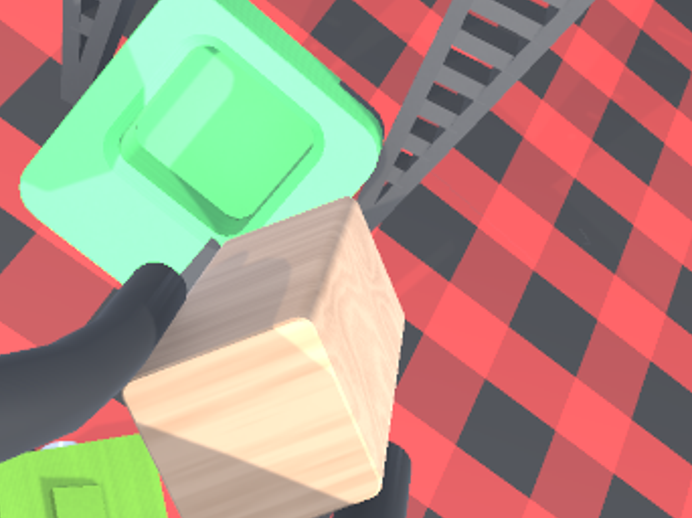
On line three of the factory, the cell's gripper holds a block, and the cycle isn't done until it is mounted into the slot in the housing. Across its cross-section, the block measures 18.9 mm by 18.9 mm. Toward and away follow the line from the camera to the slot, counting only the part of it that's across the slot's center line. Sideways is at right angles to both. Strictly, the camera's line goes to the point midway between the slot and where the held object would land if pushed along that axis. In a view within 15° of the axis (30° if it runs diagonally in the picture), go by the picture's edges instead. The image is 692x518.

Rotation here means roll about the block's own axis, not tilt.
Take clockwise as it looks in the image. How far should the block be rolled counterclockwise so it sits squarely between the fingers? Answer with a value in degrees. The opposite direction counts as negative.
28
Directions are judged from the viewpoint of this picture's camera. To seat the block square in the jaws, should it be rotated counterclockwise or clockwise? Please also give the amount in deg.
Counterclockwise, 28°
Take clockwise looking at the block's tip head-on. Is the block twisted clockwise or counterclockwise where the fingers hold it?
Counterclockwise
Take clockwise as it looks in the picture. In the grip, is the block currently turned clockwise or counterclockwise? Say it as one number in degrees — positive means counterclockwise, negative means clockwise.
-28
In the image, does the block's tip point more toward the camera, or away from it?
Away
